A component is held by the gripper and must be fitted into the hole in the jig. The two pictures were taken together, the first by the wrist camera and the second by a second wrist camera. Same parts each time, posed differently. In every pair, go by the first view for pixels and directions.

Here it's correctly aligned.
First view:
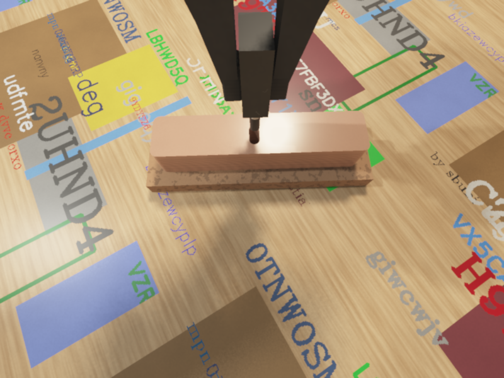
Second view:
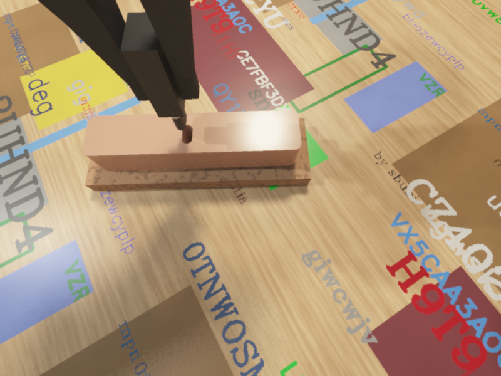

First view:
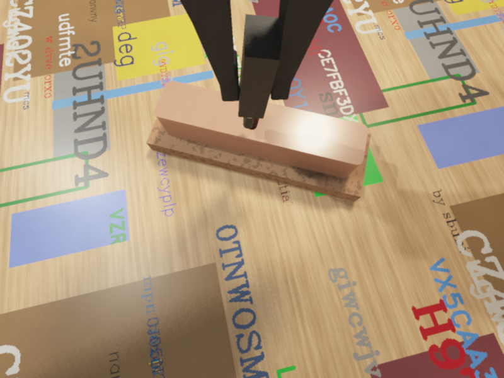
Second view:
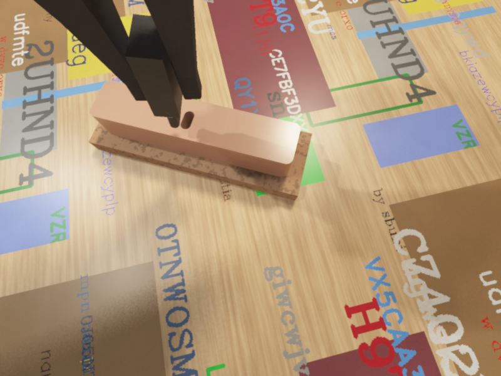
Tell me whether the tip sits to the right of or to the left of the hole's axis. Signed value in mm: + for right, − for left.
-2.6
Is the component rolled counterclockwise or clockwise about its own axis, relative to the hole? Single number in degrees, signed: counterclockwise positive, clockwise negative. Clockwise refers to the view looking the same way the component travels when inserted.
14

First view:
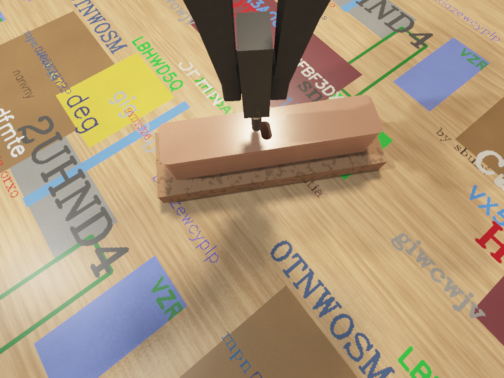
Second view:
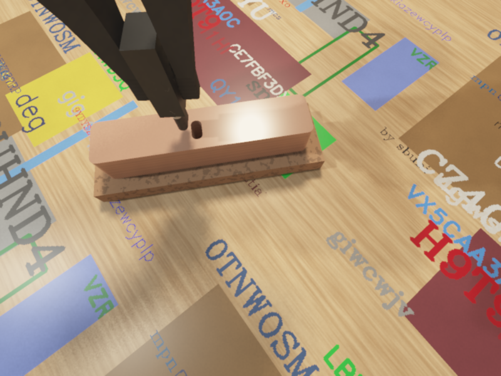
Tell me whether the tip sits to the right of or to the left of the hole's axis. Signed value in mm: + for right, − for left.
-4.6
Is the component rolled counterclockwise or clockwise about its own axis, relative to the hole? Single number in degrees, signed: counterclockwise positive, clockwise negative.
-7

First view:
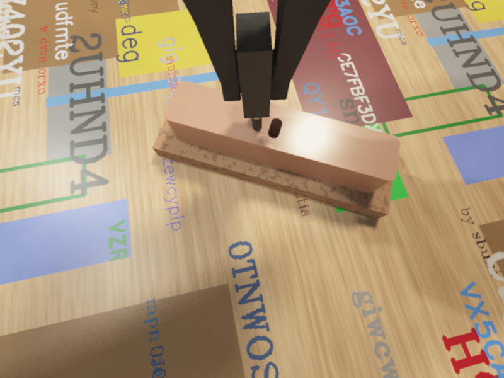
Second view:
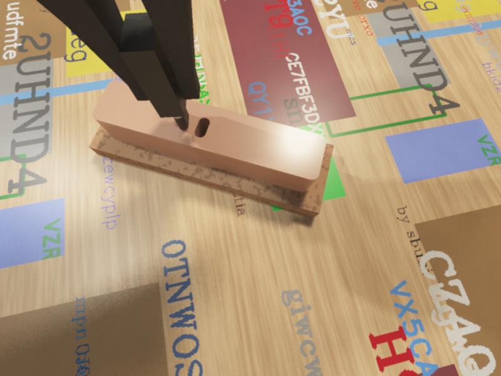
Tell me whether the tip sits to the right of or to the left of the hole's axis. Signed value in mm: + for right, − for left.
-8.7
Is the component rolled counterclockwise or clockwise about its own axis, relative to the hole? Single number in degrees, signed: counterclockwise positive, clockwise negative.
18
